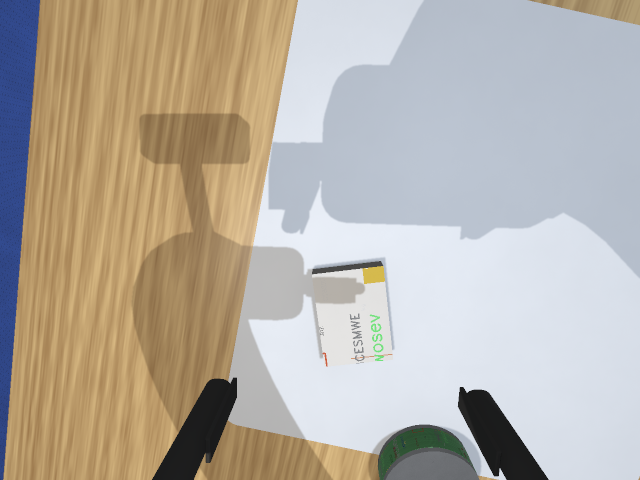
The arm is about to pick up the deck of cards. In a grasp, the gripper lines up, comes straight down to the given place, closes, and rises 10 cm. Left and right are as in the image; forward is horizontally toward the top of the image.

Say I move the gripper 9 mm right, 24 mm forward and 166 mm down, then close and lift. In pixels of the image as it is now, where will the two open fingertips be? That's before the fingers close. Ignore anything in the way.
(293, 250) and (408, 254)

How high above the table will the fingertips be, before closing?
7 mm

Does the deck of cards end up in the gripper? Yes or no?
No

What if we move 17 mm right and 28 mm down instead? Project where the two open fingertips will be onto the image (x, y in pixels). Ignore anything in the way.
(283, 356) and (474, 364)

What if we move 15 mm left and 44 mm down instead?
(228, 341) and (404, 348)
